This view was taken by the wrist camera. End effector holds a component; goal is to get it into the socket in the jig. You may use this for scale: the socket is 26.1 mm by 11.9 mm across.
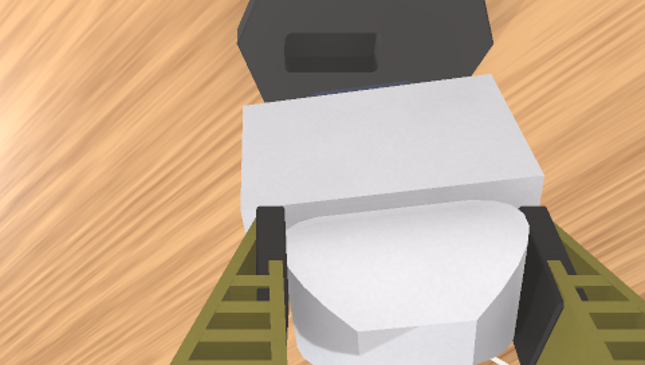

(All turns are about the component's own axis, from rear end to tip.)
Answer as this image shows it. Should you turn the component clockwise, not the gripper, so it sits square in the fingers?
yes

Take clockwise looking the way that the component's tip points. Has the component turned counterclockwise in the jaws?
yes

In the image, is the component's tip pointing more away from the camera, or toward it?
away
